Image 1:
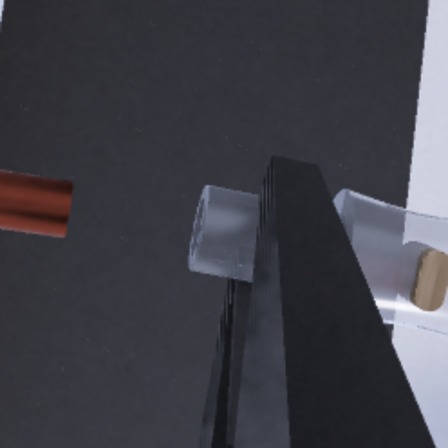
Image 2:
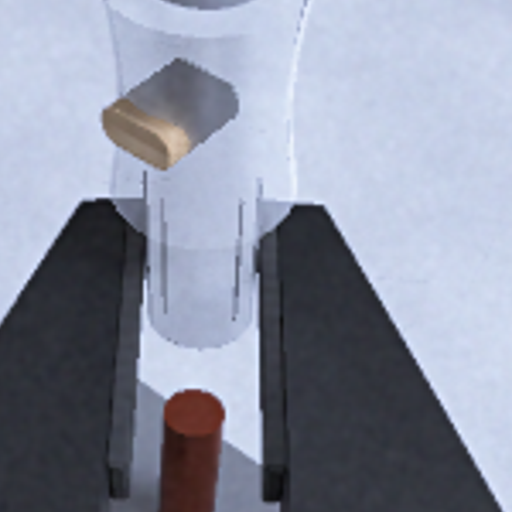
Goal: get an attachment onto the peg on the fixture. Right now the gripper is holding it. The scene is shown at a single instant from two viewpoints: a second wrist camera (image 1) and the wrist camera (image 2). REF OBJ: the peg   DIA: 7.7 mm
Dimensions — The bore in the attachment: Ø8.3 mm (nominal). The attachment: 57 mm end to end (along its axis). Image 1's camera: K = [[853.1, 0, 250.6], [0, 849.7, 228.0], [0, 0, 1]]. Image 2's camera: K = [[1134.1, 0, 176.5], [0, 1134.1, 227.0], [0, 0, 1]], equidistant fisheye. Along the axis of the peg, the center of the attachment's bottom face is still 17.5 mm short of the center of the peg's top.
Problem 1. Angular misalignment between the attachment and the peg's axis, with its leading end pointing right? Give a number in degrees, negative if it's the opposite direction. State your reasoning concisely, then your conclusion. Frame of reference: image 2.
Leading end at (200, 308)
30 mm back along its center line: (204, 99)
If it were straight, that would be at (217, 81)
The difference has a component of 11.6 px left
At about 10.59 px/mm, that's 11.6 / 10.59 = 1.1 mm
Its tail end leans asin(1.1 / 30) = 2° that way, so its leading end points right
Answer: 2
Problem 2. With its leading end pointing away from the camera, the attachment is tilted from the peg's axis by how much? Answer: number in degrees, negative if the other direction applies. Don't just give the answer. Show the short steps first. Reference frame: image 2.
If it were straight, the attachment would be seen about 46° from end-on
It's seen about 41° from end-on
Its tail end leans 46 - 41 = 5° closer to the camera, so its leading end points farther from the camera
Answer: 5
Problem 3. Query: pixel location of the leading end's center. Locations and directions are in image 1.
(197, 227)
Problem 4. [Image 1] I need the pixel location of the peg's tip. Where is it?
(68, 209)
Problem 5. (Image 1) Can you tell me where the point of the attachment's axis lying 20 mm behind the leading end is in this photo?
(335, 254)
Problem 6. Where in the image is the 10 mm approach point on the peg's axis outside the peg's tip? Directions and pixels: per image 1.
(143, 221)
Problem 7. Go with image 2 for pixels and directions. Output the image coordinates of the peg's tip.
(194, 412)
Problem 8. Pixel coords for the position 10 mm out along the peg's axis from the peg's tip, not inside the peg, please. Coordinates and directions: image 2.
(198, 356)
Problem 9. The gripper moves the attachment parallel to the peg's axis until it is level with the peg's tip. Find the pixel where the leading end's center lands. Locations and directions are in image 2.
(192, 411)
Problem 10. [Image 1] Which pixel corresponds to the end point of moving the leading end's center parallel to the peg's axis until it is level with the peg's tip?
(69, 207)
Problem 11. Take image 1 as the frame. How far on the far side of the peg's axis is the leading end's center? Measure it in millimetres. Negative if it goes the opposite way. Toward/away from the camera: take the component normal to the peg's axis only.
-0.1
